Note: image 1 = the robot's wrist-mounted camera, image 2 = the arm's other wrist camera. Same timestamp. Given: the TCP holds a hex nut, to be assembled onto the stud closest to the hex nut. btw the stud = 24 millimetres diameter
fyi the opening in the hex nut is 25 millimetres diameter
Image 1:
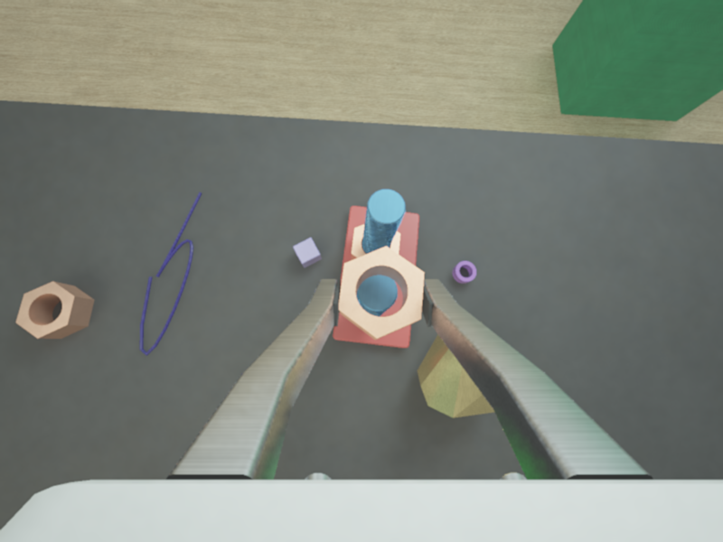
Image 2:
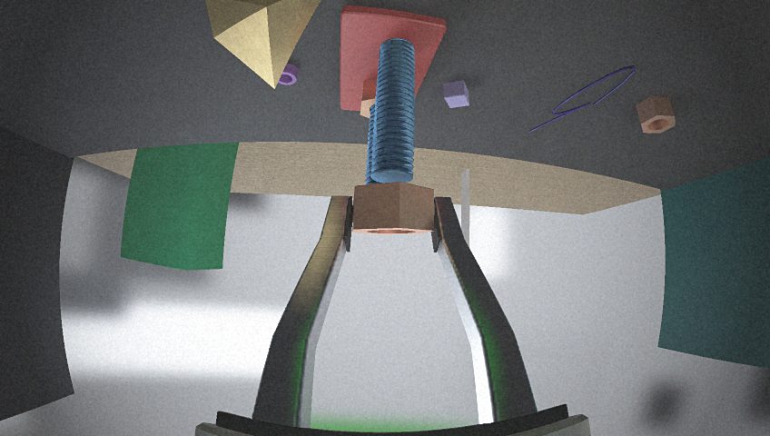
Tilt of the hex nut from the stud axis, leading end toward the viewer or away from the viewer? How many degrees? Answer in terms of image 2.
toward, 1.2°

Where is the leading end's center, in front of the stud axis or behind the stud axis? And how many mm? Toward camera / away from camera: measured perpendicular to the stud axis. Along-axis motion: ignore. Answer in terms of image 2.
in front, 5 mm

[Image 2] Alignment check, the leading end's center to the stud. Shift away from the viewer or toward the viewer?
away

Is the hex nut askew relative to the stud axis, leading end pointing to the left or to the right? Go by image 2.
left

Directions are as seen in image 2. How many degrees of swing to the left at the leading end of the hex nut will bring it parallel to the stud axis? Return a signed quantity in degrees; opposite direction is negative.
-2.4
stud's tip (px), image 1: (377, 290)
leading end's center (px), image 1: (379, 297)
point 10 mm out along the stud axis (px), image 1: (379, 287)
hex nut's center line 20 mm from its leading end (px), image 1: (381, 290)
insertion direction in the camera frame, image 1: [-0.04, 0.23, 0.97]
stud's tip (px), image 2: (391, 178)
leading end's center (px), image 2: (391, 192)
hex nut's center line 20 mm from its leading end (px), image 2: (391, 231)
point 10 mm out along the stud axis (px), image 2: (391, 196)
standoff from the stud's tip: 9 mm
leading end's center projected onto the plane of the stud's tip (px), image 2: (392, 175)
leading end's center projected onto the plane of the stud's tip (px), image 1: (377, 300)
